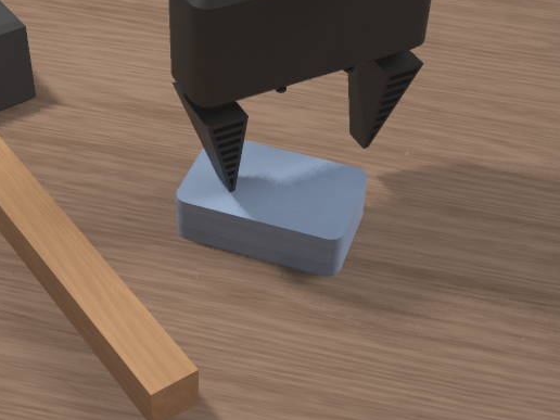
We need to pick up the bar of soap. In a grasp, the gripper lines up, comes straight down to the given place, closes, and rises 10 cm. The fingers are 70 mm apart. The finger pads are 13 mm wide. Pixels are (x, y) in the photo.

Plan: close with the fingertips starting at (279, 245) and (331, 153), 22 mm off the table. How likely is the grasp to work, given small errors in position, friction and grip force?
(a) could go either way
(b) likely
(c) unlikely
a
